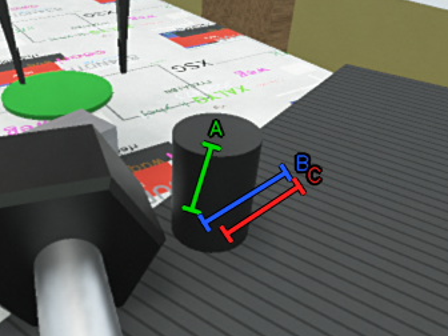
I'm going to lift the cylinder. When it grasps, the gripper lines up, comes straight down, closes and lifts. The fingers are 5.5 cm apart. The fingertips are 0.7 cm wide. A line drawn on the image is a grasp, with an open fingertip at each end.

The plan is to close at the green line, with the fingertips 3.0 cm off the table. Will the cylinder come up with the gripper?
Yes
